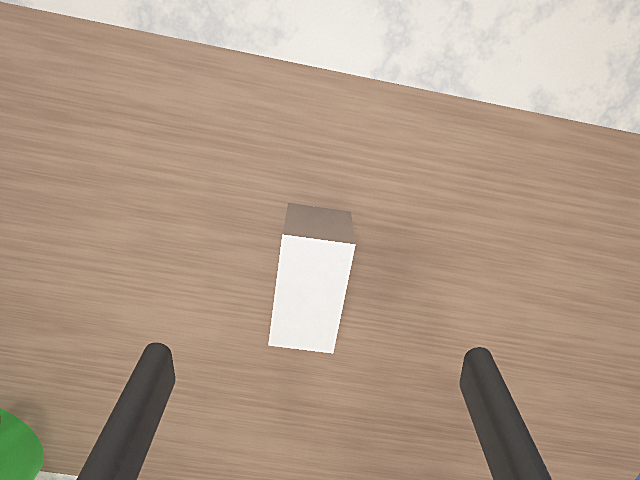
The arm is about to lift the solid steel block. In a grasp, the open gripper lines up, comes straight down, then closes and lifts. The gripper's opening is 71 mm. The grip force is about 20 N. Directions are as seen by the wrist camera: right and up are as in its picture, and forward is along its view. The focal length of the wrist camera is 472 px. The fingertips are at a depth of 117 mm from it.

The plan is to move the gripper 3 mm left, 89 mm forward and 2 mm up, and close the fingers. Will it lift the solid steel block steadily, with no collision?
No

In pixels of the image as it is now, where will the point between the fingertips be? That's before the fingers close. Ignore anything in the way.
(310, 308)

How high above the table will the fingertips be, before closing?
40 mm

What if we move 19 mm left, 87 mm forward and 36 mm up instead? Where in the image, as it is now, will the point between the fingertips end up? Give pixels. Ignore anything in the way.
(274, 228)

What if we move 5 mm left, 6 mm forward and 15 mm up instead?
(298, 302)
